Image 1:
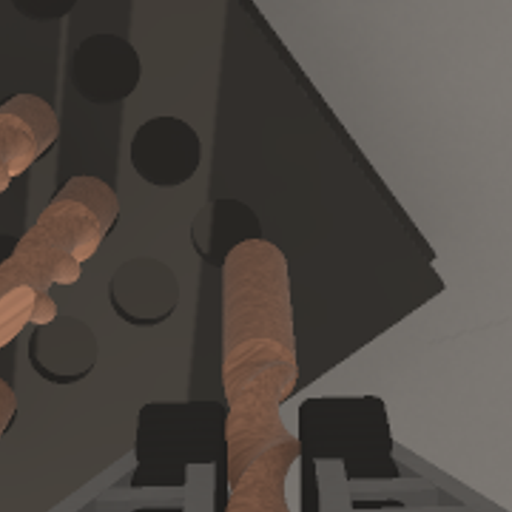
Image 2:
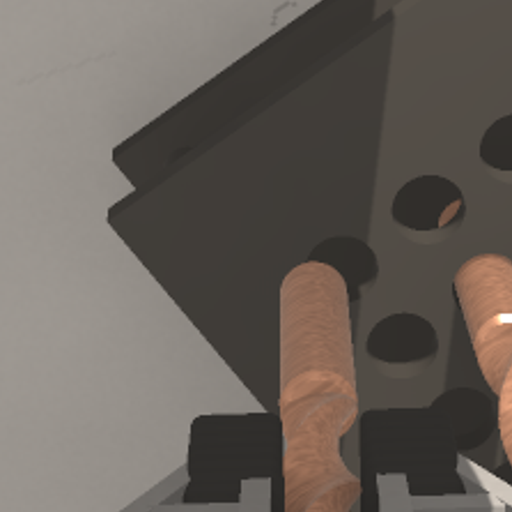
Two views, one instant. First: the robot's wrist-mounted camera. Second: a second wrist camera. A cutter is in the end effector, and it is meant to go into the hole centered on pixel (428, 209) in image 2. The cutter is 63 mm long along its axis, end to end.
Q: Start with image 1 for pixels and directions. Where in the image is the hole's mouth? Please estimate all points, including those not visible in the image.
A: (144, 291)
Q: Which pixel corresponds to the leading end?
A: (255, 267)
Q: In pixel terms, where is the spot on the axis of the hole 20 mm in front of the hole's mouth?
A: (123, 338)
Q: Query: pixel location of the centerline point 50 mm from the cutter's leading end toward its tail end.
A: (265, 486)
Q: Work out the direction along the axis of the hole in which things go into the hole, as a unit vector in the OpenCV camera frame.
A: [0.01, -0.11, 0.99]
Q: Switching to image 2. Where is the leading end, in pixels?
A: (313, 291)
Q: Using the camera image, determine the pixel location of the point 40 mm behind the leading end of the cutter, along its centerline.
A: (321, 469)
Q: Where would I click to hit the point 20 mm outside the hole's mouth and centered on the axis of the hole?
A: (455, 300)
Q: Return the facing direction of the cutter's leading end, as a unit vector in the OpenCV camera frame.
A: [-0.04, -0.22, 0.97]
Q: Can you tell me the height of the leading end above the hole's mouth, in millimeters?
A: 8.5 mm
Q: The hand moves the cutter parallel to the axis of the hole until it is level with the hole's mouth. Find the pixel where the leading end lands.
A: (307, 253)
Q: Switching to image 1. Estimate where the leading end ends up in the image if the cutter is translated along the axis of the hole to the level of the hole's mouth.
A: (258, 250)
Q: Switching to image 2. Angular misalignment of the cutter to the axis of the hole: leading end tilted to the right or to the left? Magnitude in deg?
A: right, 1°
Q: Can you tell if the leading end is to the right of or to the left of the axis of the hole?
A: left
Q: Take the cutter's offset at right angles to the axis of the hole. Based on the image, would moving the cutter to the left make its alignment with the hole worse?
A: Yes
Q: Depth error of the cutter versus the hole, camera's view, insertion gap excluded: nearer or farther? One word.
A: farther
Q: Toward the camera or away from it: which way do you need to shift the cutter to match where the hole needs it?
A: Toward
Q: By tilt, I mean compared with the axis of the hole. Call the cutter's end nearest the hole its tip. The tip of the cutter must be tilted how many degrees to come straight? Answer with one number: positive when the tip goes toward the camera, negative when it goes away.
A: +7°
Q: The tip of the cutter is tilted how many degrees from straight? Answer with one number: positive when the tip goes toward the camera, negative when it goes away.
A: -7°
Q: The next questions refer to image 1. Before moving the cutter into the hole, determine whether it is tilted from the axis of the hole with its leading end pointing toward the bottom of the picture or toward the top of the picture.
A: up
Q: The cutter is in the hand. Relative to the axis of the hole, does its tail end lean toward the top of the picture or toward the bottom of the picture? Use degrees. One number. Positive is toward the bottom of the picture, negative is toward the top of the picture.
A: +7
